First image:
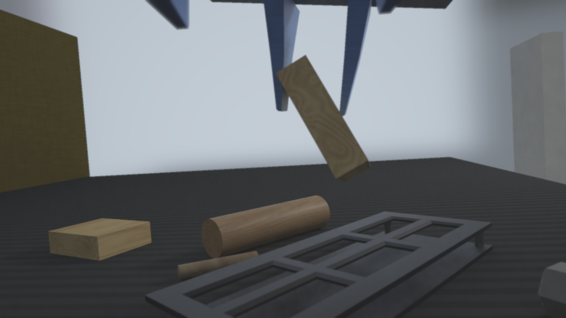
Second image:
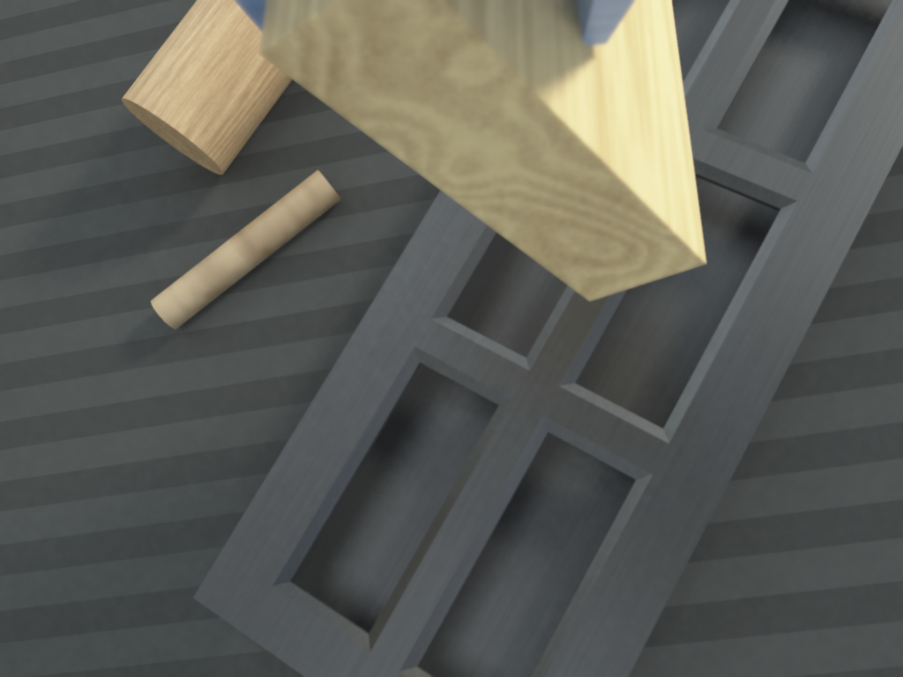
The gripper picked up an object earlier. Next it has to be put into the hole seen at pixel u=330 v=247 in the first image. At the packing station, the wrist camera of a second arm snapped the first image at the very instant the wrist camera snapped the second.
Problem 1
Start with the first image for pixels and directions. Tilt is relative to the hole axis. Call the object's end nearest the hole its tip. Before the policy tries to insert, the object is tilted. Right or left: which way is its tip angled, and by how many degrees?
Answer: Right, 26 degrees
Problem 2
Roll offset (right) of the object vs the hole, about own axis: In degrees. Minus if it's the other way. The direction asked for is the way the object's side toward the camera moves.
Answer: 34
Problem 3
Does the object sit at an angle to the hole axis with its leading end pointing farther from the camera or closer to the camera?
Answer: closer
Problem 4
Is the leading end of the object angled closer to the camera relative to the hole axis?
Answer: yes
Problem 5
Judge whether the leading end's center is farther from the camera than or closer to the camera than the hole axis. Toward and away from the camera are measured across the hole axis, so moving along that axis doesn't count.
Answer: closer
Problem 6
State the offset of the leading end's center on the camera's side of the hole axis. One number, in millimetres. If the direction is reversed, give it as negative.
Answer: 6
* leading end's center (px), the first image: (355, 172)
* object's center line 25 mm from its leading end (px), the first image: (330, 129)
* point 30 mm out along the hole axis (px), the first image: (326, 190)
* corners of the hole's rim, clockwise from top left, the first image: (287, 256), (343, 235), (368, 239), (314, 262)
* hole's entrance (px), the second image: (545, 231)
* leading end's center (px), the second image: (632, 142)
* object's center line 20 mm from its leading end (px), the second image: (555, 59)
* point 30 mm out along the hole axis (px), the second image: (528, 154)
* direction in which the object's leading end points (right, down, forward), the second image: [0.62, 0.35, 0.71]
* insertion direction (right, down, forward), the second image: [0.19, 0.27, 0.94]
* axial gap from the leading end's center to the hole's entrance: 39 mm
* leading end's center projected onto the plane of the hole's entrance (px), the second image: (630, 247)
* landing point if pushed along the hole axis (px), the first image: (359, 250)
